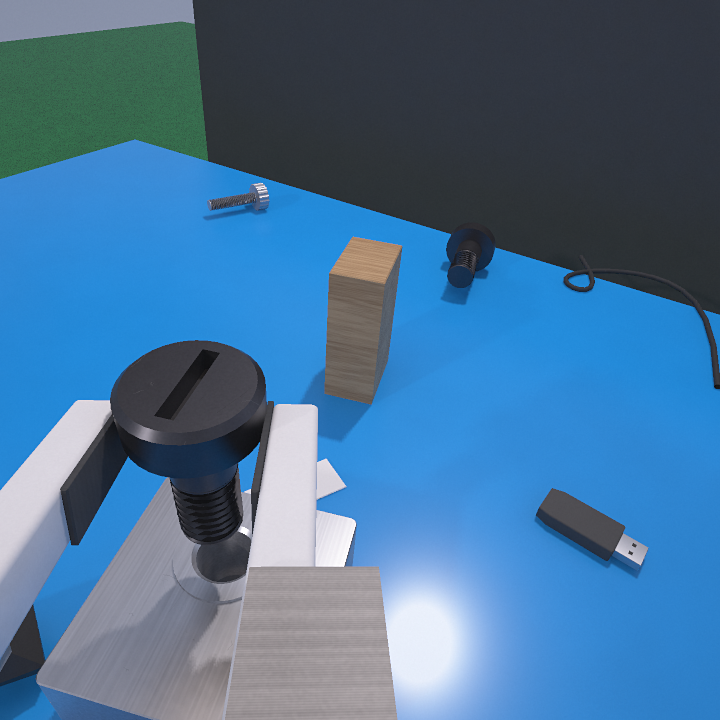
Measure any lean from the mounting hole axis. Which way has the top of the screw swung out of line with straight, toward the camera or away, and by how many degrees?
Toward the camera, 2°

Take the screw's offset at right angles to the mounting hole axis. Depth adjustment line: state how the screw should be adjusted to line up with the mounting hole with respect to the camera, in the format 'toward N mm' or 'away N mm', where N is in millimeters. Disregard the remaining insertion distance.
away 5 mm

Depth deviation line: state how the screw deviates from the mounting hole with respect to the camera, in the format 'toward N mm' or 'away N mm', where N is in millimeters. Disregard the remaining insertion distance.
toward 5 mm

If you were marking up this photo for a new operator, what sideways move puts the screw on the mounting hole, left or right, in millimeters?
Right, 3 mm
